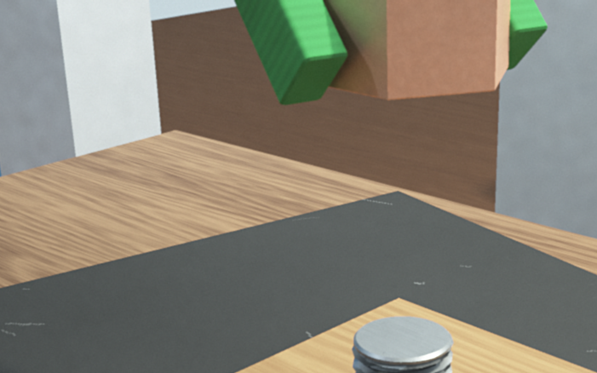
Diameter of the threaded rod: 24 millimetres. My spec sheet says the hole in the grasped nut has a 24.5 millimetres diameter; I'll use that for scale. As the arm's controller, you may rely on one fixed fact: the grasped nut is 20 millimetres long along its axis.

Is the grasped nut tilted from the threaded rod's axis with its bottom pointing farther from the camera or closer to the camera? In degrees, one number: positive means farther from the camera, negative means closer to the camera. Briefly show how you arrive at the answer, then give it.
Bottom at (411, 75)
10 mm back along its center line: (410, 27)
If it were straight, that would be at (411, 27)
The difference has a component of 0.0 px farther from the camera
At about 0.86 px/mm, that's 0.0 / 0.86 = 0.0 mm
Its back end leans asin(0.0 / 10) = 0° that way
Final answer: 0
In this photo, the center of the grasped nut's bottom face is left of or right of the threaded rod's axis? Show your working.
Bottom at (411, 75), threaded rod at (402, 336)
Gap along the axis ≈ 61.0 mm
Pushed straight on, it lands at (409, 334)
Its miss has a component of 7.3 px right
Scale that way ≈ 4.29 px/mm
Offset = 7.3 / 4.29 = 1.7 mm
Final answer: right
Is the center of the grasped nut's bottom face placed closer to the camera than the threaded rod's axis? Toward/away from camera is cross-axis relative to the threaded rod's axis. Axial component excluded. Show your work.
Bottom at (411, 75), threaded rod at (402, 336)
Gap along the axis ≈ 61.0 mm
Pushed straight on, it lands at (409, 334)
Its miss has a component of 1.9 px farther from the camera
Scale that way ≈ 1.92 px/mm
Offset = 1.9 / 1.92 = 1.0 mm
Final answer: no
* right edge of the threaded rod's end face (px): (449, 336)
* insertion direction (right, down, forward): [0.00, 0.92, 0.38]
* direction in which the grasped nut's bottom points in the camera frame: [0.01, 0.92, 0.38]
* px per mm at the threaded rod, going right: 4.3
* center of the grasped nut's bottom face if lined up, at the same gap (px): (402, 76)
